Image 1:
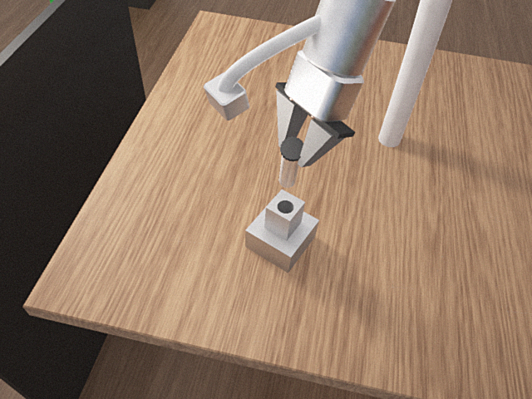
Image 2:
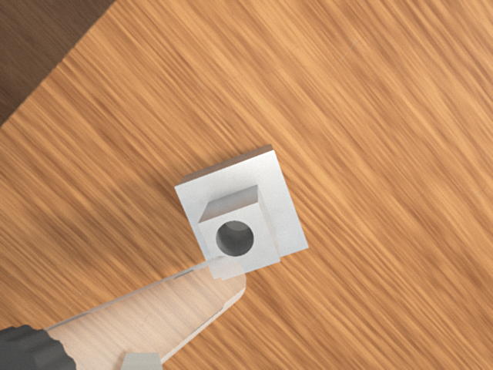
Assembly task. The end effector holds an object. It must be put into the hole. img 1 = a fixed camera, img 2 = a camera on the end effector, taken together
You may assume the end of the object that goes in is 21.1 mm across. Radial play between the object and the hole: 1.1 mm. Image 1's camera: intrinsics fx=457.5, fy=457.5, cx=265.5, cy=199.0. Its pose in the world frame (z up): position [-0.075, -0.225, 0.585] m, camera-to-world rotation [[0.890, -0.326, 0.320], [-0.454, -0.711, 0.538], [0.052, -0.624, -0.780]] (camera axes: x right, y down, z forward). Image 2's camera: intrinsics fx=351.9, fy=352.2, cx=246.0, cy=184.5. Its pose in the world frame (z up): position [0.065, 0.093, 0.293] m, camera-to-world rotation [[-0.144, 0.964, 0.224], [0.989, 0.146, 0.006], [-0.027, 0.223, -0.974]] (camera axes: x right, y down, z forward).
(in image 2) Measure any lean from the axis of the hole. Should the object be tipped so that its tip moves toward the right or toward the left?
Its tip should move toward the left.
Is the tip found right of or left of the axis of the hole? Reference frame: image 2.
Left
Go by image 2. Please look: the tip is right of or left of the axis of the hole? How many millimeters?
Left, 1.9 mm
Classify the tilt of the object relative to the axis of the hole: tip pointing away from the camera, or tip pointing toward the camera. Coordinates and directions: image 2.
Away
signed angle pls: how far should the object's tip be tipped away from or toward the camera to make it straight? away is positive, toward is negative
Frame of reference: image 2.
-11.8°
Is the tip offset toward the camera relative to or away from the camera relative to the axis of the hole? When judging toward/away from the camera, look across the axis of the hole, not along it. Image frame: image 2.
Toward
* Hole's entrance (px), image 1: (285, 206)
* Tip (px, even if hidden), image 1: (287, 180)
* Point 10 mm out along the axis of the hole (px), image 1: (286, 202)
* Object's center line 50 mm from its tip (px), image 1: (289, 165)
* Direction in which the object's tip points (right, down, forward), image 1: [-0.01, 0.29, 0.96]
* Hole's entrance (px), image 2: (234, 238)
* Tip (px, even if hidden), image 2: (224, 279)
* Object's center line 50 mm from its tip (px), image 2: (164, 316)
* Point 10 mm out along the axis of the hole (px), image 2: (233, 245)
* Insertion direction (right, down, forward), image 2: [0.03, -0.22, 0.97]
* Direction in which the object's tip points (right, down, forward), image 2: [0.31, 0.03, 0.95]
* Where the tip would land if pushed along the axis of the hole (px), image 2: (232, 231)
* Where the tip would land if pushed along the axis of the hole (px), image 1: (283, 208)
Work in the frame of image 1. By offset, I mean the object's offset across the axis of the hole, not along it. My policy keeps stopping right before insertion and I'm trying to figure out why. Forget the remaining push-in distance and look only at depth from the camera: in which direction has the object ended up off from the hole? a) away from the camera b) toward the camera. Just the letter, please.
b
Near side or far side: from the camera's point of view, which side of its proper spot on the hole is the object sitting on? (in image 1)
Near side
